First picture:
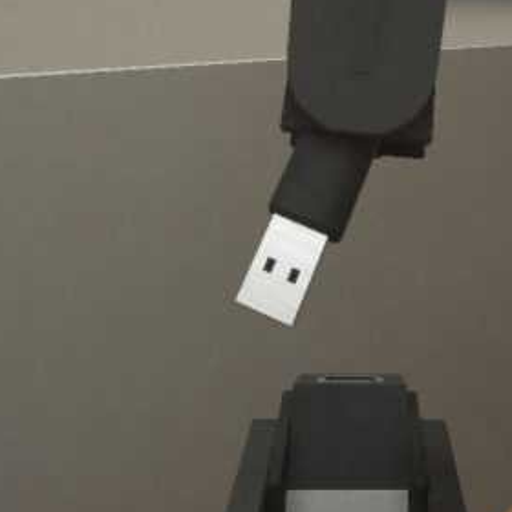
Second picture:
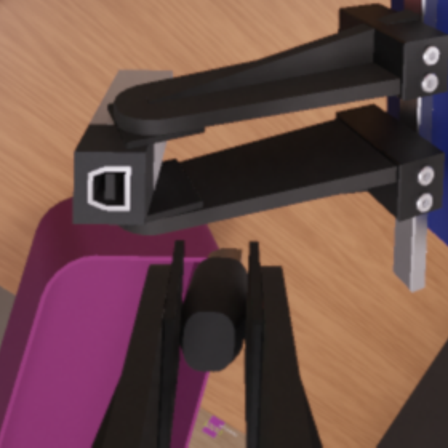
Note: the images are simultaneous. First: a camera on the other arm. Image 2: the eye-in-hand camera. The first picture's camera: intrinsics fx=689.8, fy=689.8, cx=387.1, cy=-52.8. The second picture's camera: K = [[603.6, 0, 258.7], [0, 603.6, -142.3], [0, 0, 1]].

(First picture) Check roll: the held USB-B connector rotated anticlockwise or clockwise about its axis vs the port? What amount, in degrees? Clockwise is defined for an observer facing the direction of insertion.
1° clockwise
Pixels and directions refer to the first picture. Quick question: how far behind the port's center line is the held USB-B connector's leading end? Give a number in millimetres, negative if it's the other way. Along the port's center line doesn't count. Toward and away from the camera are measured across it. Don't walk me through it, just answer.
-27.5
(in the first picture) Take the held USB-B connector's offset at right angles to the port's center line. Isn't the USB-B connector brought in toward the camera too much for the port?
Yes
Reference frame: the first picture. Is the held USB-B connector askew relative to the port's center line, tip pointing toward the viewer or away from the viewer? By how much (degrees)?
1° toward
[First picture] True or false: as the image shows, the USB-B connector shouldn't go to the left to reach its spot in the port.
True
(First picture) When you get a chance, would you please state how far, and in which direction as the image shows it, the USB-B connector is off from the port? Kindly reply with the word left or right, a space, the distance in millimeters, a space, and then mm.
left 12.9 mm
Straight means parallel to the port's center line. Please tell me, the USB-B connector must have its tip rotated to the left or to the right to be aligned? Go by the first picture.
To the right.
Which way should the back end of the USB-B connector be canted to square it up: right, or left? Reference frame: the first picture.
It should be canted left.
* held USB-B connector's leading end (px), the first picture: [265, 316]
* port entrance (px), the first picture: [350, 378]
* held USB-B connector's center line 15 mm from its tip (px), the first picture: [312, 206]
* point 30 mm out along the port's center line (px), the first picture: [355, 187]
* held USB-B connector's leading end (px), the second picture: [225, 268]
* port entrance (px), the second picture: [109, 188]
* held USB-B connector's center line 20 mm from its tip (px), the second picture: [217, 304]
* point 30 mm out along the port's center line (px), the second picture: [70, 285]
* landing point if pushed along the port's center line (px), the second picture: [227, 238]
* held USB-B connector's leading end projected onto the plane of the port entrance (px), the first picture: [259, 401]
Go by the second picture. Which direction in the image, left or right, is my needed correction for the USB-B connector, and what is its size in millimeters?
Left, 29.7 mm
